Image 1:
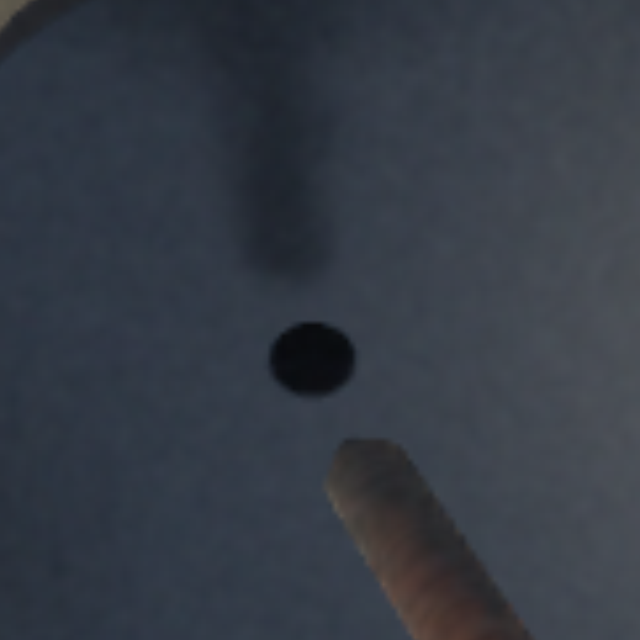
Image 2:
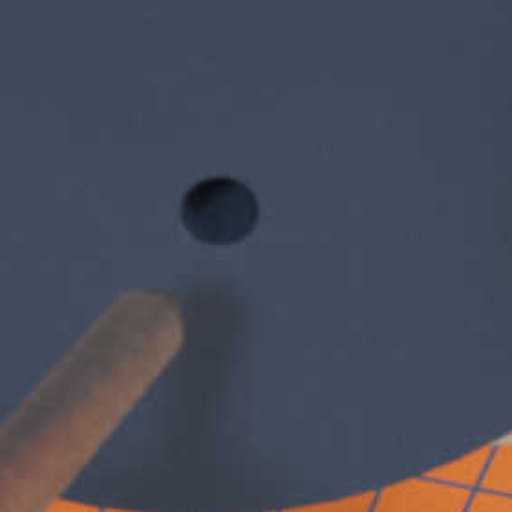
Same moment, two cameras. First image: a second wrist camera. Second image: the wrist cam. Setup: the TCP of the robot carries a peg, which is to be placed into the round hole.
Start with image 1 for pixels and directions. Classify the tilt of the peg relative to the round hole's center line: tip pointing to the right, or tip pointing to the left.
Left
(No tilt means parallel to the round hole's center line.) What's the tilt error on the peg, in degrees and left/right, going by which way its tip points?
19.8° left
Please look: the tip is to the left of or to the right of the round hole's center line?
Right
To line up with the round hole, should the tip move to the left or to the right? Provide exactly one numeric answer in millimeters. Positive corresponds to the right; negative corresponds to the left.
-3.8
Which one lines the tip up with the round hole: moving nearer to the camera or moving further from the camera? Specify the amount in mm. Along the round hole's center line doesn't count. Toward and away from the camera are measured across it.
Further, 0.8 mm
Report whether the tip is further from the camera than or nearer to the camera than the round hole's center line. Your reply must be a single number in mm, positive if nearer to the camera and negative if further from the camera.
+0.8
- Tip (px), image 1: (351, 451)
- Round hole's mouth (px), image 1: (312, 360)
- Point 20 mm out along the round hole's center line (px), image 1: (302, 487)
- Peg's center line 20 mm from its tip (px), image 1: (438, 586)
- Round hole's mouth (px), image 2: (219, 213)
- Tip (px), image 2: (166, 302)
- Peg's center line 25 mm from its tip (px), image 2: (39, 450)
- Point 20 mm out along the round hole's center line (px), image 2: (206, 333)
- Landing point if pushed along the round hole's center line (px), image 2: (178, 210)
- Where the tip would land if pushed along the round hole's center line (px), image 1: (355, 354)
